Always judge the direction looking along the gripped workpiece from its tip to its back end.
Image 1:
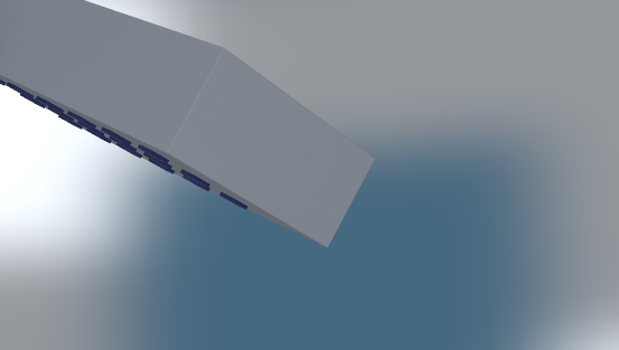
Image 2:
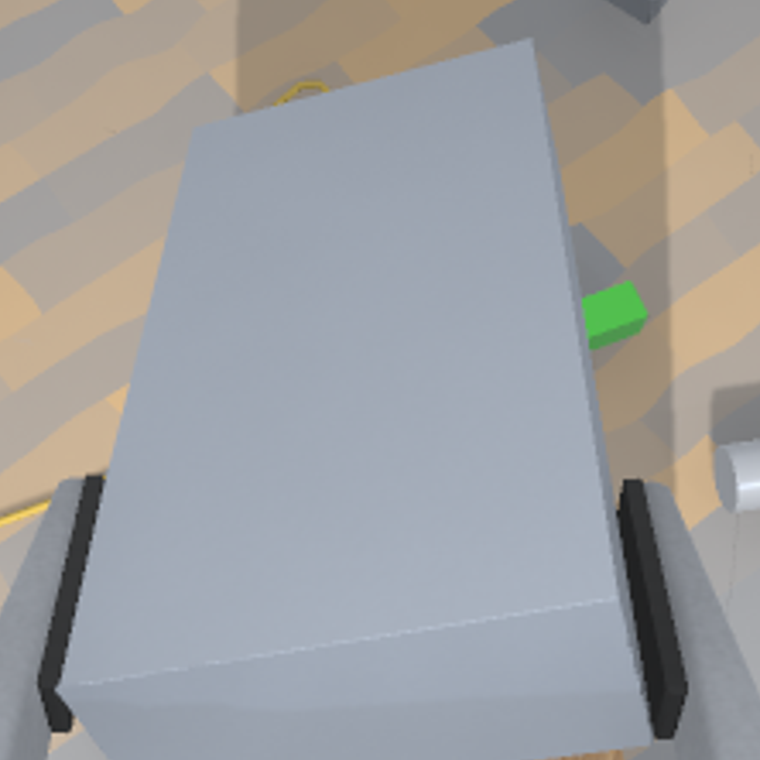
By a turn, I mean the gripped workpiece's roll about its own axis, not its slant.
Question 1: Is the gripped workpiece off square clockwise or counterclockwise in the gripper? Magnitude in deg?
Clockwise, 17 degrees
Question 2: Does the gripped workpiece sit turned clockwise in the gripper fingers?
Yes
